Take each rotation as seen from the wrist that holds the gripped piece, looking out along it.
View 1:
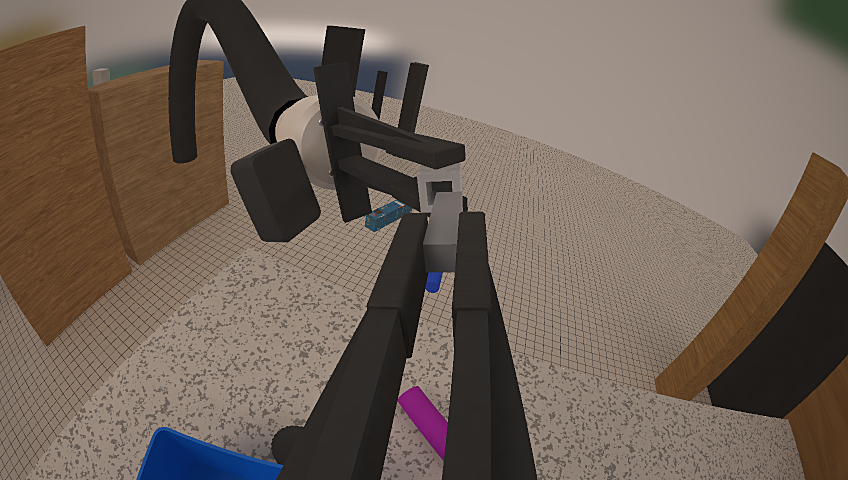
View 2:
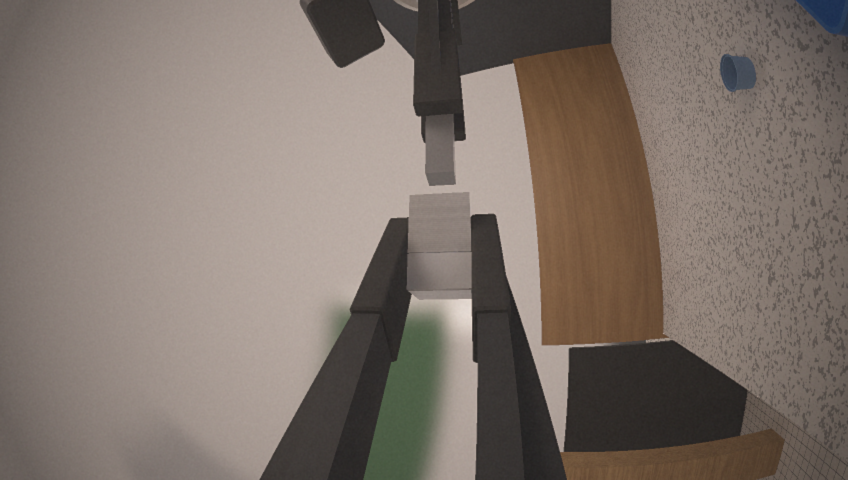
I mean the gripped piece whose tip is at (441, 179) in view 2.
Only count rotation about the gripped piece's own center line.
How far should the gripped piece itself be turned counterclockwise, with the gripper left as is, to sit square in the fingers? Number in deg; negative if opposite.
0.0
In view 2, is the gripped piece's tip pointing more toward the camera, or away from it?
Toward
